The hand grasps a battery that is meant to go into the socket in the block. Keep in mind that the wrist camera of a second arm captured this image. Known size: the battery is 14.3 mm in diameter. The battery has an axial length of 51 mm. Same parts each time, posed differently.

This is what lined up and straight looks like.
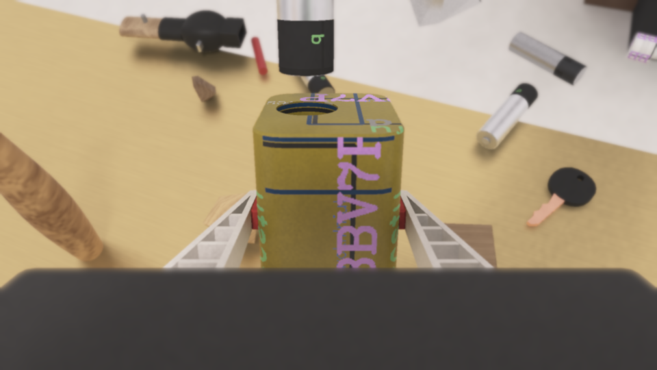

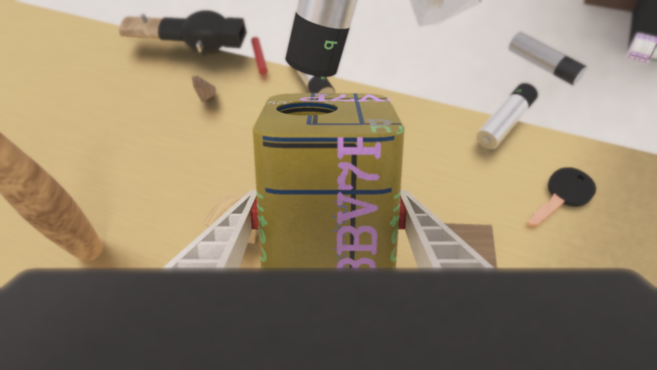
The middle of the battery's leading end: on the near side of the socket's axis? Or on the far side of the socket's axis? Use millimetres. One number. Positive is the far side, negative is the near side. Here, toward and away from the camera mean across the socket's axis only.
4.2
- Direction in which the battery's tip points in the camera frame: [-0.26, 0.80, 0.54]
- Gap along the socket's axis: 10.3 mm

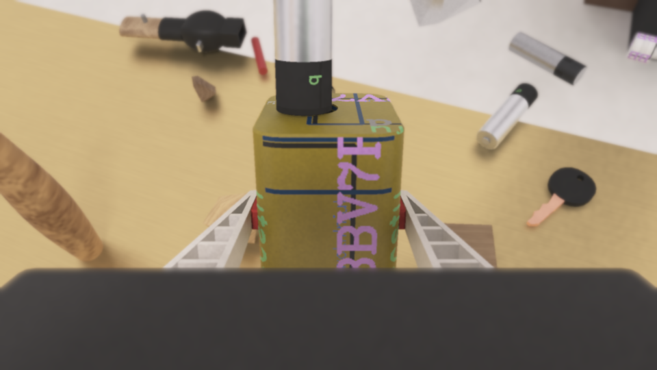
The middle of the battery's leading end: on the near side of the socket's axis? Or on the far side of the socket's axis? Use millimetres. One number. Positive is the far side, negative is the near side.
-4.5
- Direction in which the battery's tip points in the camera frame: [-0.01, 0.93, 0.37]
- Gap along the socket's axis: 0.4 mm

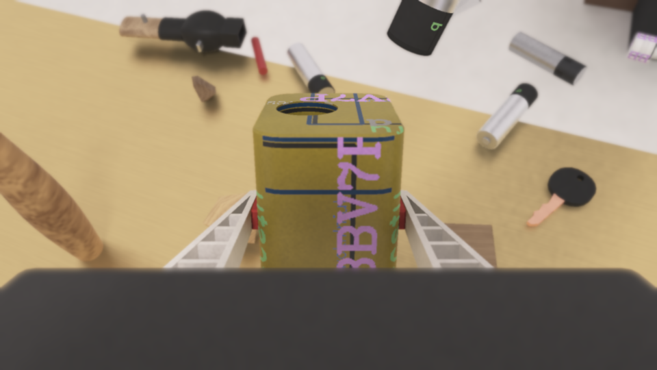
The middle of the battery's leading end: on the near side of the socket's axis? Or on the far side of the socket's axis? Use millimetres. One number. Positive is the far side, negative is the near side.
18.2
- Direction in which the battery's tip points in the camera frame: [-0.36, 0.75, 0.56]
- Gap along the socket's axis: 14.5 mm
